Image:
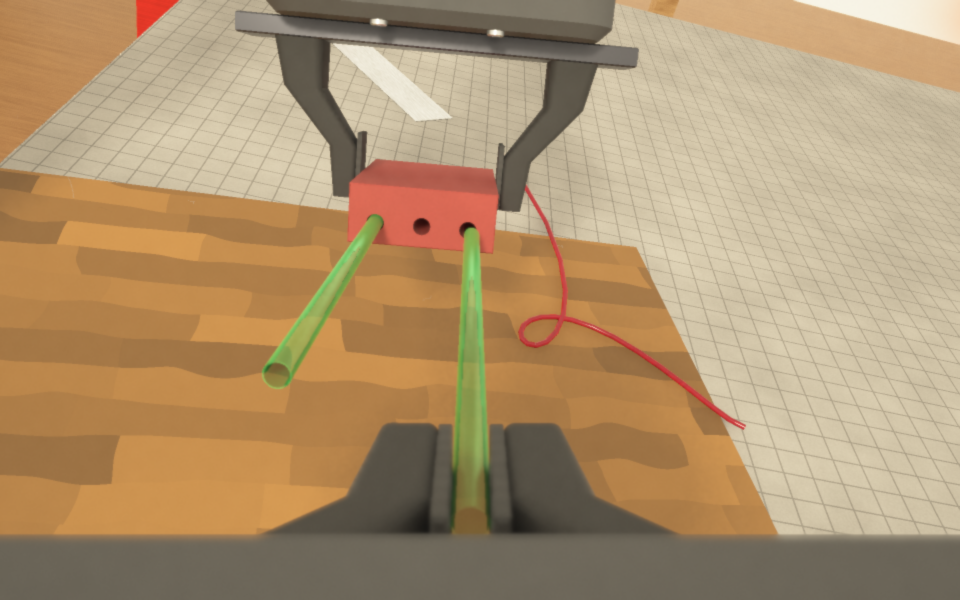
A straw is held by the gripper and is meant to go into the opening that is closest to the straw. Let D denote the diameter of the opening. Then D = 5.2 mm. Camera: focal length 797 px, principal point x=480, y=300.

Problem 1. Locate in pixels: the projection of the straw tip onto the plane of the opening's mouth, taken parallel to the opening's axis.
x=471, y=232
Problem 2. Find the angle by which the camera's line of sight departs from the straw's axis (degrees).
12°
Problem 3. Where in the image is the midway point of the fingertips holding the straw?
x=470, y=470
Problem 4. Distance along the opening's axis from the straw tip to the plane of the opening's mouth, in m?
Can't tell exactly from nearly end-on: roughly 0.0000 to 0.0160 m. A side view would help.
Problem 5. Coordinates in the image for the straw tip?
x=471, y=235
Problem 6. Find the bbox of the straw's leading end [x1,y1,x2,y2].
[464, 227, 479, 242]
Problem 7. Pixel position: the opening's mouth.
x=467, y=230
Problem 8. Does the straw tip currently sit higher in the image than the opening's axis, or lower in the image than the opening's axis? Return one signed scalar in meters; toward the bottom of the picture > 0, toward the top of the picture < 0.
0.0005
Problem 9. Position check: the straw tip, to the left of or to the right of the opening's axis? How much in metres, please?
right, 0.0012 m
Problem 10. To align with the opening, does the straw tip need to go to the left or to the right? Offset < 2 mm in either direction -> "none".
none
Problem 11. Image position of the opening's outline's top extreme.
x=467, y=221
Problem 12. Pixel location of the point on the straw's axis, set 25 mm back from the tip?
x=471, y=254
